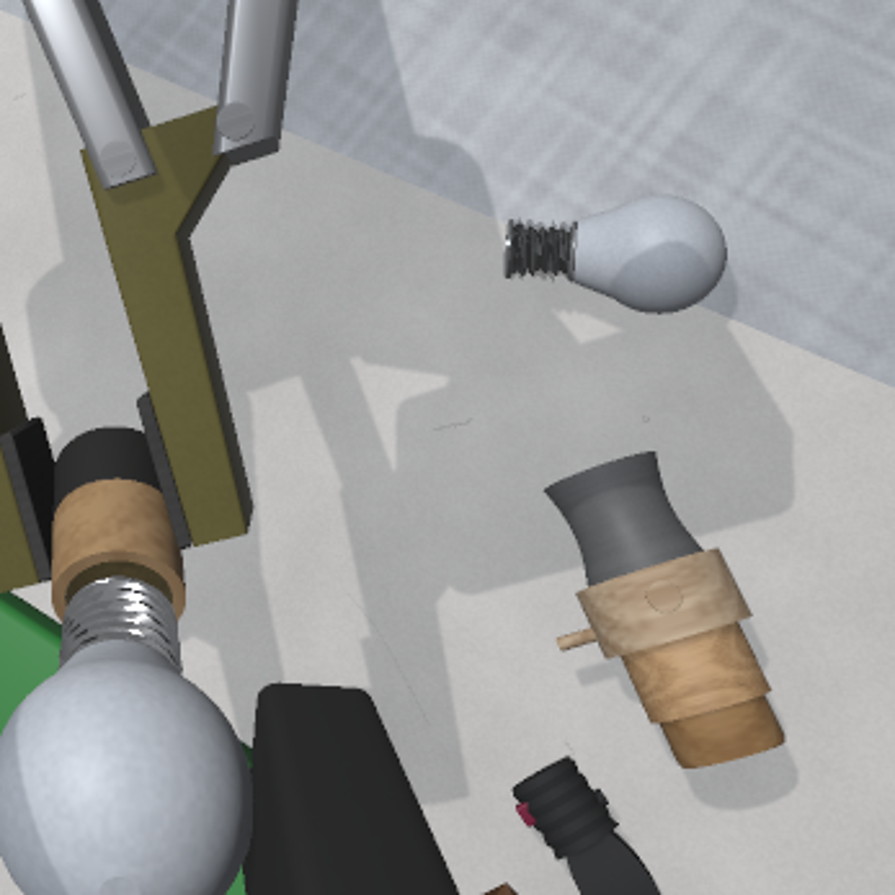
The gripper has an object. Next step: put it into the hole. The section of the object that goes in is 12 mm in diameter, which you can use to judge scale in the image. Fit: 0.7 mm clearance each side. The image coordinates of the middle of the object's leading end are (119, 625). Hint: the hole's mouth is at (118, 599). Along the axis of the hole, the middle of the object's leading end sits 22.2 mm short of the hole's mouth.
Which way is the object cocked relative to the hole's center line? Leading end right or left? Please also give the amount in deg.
Right, 1 degree

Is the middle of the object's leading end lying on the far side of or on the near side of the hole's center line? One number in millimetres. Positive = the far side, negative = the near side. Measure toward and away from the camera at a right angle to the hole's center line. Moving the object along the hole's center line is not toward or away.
-20.2

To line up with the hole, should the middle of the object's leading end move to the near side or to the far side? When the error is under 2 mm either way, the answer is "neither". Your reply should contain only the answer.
Far side

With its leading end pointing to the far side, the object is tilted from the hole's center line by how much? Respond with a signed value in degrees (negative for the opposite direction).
16

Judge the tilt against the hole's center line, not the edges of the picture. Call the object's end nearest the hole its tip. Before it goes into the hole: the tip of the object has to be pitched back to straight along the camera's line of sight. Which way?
Toward the lens
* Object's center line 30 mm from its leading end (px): (119, 833)
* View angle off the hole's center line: 47 degrees
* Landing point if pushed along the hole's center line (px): (114, 478)
